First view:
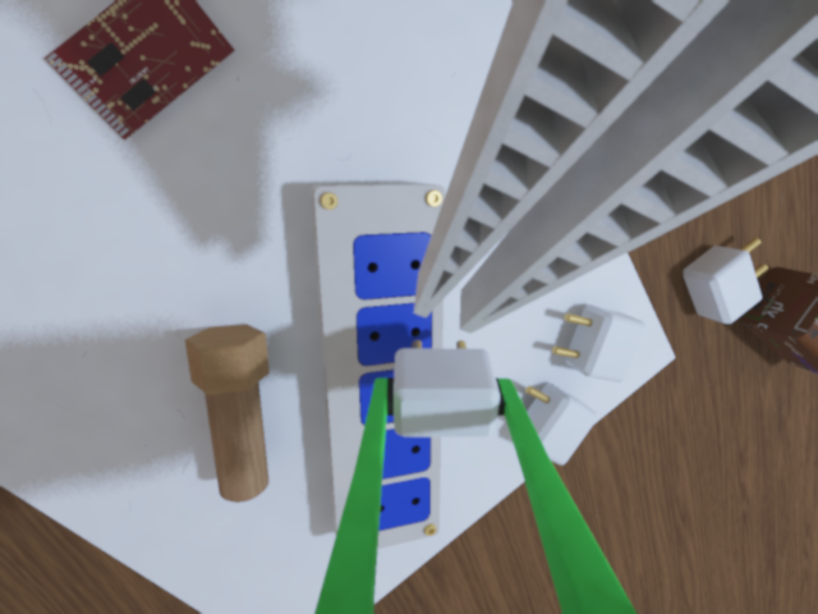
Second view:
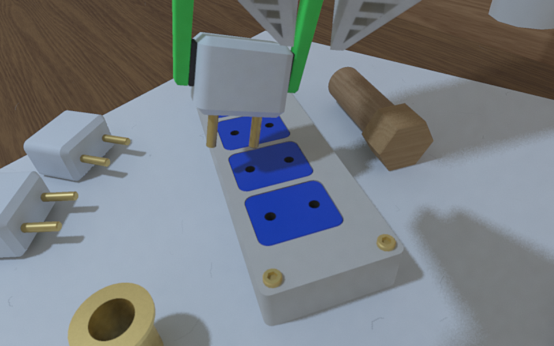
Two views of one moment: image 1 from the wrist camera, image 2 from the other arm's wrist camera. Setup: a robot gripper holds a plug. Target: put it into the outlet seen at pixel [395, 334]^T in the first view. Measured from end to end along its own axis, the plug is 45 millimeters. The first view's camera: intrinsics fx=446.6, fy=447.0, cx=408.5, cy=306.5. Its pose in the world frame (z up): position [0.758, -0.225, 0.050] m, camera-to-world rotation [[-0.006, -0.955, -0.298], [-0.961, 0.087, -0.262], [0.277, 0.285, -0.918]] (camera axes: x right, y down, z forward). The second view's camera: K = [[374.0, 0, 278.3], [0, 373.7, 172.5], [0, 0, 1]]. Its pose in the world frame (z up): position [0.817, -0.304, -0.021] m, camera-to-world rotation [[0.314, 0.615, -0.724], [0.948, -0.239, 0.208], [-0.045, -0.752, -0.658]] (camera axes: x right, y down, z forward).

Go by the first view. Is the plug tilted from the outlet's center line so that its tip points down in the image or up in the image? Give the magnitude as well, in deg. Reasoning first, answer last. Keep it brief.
Tip at (438, 343)
30 mm back along its center line: (443, 390)
If it were straight, that would be at (466, 372)
The difference has a component of 17.5 px down in the image
At about 2.43 px/mm, that's 17.5 / 2.43 = 7.2 mm
Its back end leans asin(7.2 / 30) = 14° that way, so its tip points up in the image
Answer: 14° up

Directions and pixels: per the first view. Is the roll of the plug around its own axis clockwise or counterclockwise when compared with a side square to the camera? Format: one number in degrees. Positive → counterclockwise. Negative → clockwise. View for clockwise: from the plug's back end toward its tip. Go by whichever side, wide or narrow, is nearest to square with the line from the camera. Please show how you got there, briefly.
Across its tip, its midline runs from (412, 343) to (465, 343)
Square to the camera, that would run from (412, 345) to (465, 340)
So it's rolled about 7° clockwise
Answer: -7

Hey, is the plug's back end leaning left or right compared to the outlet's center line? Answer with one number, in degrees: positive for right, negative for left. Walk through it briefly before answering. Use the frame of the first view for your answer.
Tip at (438, 343)
30 mm back along its center line: (443, 390)
If it were straight, that would be at (466, 372)
The difference has a component of 20.4 px left
At about 2.53 px/mm, that's 20.4 / 2.53 = 8.1 mm
Its back end leans asin(8.1 / 30) = 16° that way, so its tip points right
Answer: -16

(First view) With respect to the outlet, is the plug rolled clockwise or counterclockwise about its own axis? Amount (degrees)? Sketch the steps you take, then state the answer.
Across its tip, its midline runs from (412, 343) to (465, 343)
Matched to the outlet, that would run from (412, 342) to (465, 343)
So it's rolled about 2° counterclockwise
Answer: 2° counterclockwise

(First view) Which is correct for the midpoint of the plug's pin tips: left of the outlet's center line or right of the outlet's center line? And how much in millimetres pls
15.7 mm right

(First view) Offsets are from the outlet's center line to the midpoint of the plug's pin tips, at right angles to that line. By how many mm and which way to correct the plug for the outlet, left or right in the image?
15.7 mm left

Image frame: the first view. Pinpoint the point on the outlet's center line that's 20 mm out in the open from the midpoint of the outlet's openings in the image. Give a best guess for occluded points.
(407, 350)

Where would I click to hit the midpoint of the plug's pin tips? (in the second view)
(232, 147)

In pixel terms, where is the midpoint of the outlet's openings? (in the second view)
(269, 164)

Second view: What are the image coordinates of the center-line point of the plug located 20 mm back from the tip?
(237, 101)

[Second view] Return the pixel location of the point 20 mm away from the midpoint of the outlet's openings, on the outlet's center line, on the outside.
(266, 128)

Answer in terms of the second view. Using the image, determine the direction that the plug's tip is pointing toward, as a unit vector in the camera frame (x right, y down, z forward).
[-0.14, 0.91, 0.39]

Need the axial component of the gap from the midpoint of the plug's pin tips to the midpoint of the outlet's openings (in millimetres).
14.0

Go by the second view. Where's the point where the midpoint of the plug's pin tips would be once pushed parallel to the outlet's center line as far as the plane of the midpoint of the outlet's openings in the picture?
(236, 171)

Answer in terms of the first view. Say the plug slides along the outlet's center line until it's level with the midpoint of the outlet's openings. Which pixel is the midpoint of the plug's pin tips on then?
(428, 332)
